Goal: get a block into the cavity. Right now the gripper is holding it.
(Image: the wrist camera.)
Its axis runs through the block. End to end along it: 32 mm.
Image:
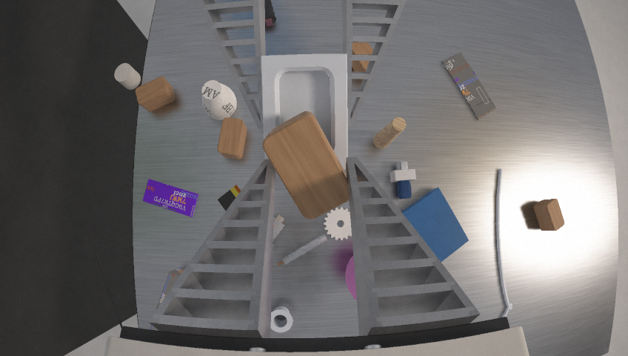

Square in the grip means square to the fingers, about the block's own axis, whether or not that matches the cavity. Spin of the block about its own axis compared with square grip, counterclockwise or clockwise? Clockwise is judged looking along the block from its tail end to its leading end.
Counterclockwise

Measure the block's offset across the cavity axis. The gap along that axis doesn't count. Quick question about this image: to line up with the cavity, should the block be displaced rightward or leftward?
It should be displaced leftward.

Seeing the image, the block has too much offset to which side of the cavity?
The right

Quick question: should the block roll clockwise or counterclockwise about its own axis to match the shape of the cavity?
Clockwise

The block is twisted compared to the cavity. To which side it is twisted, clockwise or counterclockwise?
Counterclockwise

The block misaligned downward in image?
Yes

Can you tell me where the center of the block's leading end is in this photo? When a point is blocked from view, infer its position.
[308, 155]

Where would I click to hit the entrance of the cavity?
[305, 113]

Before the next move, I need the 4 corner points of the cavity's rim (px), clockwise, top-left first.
[277, 71], [330, 70], [331, 154], [280, 155]

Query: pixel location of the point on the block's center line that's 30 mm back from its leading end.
[308, 168]

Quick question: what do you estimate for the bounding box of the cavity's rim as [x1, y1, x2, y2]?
[277, 70, 331, 155]

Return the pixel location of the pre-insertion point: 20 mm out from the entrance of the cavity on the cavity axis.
[304, 116]

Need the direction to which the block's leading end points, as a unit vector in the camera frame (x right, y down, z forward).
[-0.01, -0.26, 0.96]

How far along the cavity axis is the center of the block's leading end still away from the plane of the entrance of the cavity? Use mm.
Hard to tell from nearly end-on: roughly 0 to 17 mm. A side view would settle it.

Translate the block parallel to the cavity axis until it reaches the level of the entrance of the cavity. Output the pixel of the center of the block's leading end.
[308, 154]

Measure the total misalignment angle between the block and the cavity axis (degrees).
0 degrees
